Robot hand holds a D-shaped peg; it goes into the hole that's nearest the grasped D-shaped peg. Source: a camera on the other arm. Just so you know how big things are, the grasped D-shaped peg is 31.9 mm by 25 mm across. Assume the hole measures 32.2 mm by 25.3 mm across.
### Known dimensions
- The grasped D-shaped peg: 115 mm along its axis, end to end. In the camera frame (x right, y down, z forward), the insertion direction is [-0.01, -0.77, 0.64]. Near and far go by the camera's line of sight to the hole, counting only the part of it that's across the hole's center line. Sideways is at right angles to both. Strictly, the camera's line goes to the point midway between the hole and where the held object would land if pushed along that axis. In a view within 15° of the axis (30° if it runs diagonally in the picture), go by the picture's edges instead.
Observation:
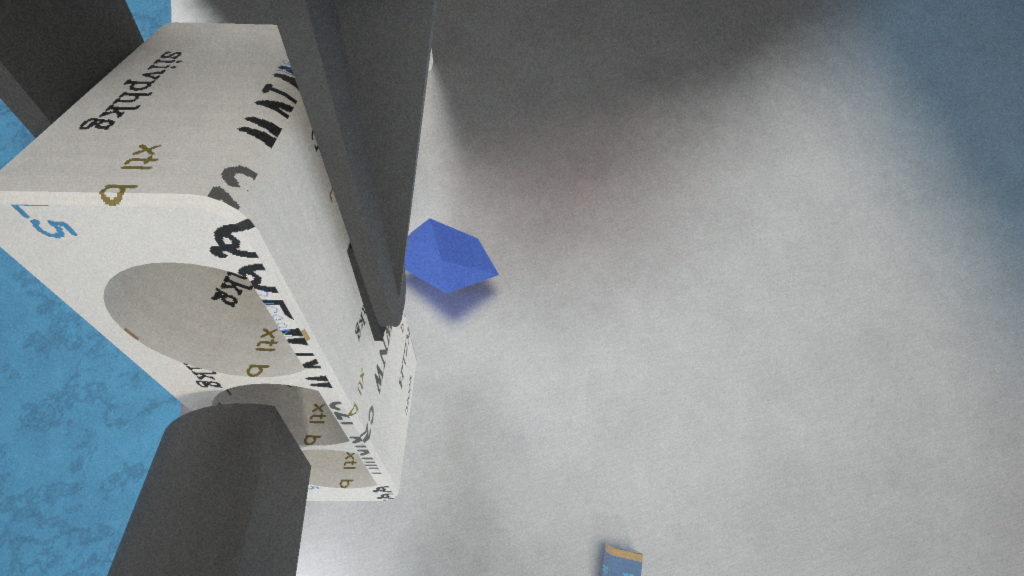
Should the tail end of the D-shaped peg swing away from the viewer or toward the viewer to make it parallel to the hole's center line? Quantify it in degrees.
Away, 10 degrees
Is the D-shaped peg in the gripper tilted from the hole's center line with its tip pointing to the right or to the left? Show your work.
Tip at (250, 445)
20 mm back along its center line: (225, 545)
If it were straight, that would be at (213, 550)
The difference has a component of 10.7 px to the right
At about 6.0 px/mm, that's 10.7 / 6.0 = 1.8 mm
Its tail end leans asin(1.8 / 20) = 5° that way, so its tip points to the left
Answer: Left
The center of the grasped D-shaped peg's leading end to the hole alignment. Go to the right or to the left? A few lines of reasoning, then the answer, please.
Tip at (250, 445), hole at (293, 418)
Gap along the axis ≈ 5.4 mm
Pushed straight in, it lands at (258, 421)
Its miss has a component of 32.4 px to the left
Scale that way ≈ 4.91 px/mm
Offset = 32.4 / 4.91 = 6.6 mm
Answer: Right
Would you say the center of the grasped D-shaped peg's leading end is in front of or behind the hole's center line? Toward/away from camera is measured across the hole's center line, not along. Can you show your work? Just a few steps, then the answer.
Tip at (250, 445), hole at (293, 418)
Gap along the axis ≈ 5.4 mm
Pushed straight in, it lands at (258, 421)
Its miss has a component of 9.0 px away from the viewer
Scale that way ≈ 1.78 px/mm
Offset = 9.0 / 1.78 = 5.1 mm
Answer: Behind
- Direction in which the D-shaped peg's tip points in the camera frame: [-0.17, -0.68, 0.71]
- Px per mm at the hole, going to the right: 4.9
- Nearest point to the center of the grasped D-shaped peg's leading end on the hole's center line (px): (286, 442)
